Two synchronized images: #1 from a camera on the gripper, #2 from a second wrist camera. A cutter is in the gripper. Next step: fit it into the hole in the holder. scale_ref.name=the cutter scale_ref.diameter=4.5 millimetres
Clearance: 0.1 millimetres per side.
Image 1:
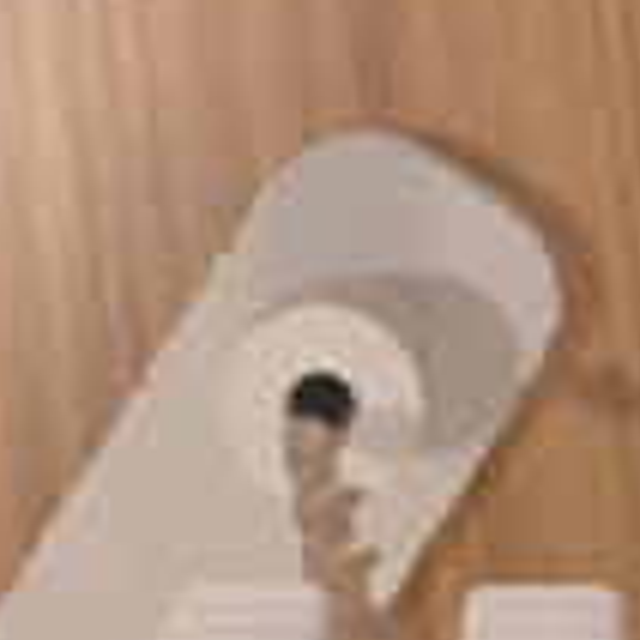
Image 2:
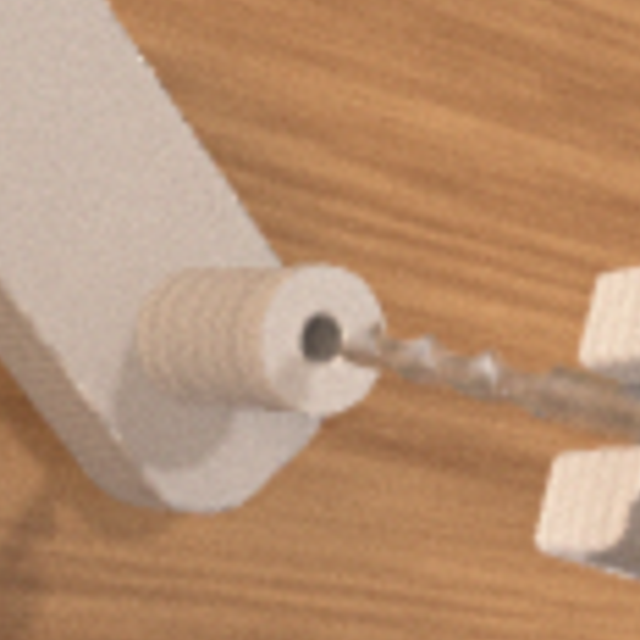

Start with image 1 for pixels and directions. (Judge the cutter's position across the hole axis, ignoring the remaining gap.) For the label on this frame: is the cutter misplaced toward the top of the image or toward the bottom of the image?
Bottom
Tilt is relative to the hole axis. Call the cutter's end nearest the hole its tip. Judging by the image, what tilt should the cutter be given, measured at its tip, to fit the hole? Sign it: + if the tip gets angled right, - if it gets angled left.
8°
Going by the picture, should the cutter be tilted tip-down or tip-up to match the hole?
tip-down
